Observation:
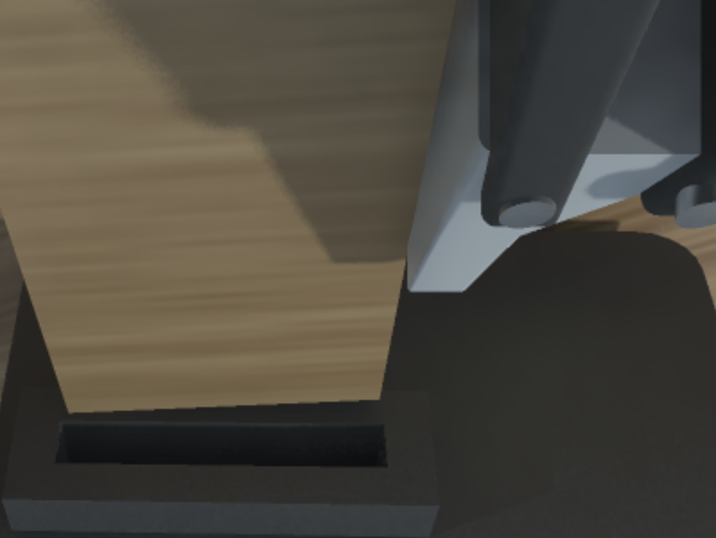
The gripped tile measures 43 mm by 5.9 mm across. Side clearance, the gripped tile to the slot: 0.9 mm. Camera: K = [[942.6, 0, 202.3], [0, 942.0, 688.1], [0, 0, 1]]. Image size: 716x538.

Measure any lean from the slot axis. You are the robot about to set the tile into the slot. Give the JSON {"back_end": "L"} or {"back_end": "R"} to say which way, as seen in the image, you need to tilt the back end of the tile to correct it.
{"back_end": "R"}
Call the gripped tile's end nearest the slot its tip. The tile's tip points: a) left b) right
b
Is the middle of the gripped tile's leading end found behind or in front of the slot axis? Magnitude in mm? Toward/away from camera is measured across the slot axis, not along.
behind, 9 mm
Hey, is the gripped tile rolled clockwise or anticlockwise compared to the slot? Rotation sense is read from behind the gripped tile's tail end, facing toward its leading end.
anticlockwise
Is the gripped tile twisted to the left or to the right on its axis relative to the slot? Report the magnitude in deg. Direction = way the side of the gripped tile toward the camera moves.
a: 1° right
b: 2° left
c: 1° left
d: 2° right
d
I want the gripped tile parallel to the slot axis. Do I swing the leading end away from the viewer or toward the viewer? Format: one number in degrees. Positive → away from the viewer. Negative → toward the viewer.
-10
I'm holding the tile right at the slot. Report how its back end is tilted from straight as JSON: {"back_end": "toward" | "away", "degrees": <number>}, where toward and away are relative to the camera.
{"back_end": "toward", "degrees": 10}
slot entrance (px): [220, 443]
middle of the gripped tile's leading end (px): [222, 389]
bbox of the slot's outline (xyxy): [54, 420, 387, 467]
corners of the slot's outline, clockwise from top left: [60, 420], [384, 424], [387, 467], [54, 463]
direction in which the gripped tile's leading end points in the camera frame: [0.06, 0.31, 0.95]
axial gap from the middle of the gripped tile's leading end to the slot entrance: 1 mm
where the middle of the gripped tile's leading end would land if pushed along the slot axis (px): [222, 397]
